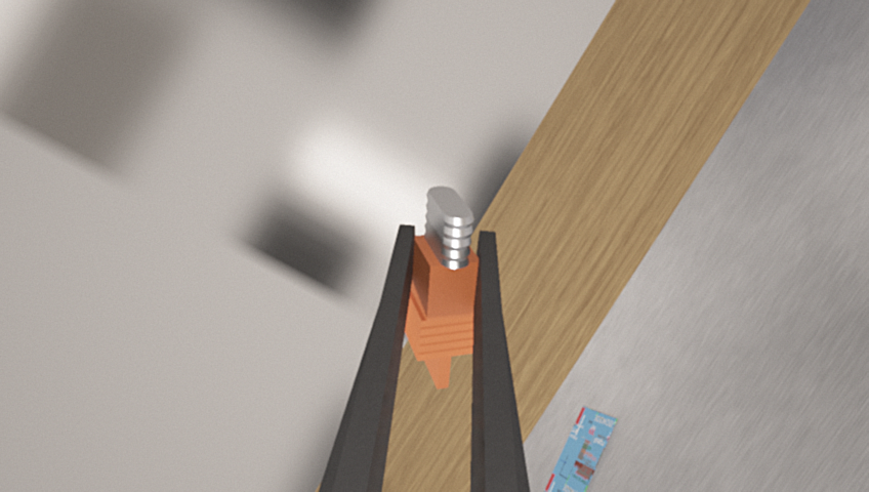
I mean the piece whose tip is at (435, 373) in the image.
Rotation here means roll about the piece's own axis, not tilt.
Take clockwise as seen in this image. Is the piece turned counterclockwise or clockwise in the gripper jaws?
counterclockwise

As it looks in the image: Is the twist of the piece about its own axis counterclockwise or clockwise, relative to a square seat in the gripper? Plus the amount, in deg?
20.0 deg counterclockwise

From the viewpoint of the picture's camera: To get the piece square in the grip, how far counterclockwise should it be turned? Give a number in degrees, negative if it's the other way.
-20.0
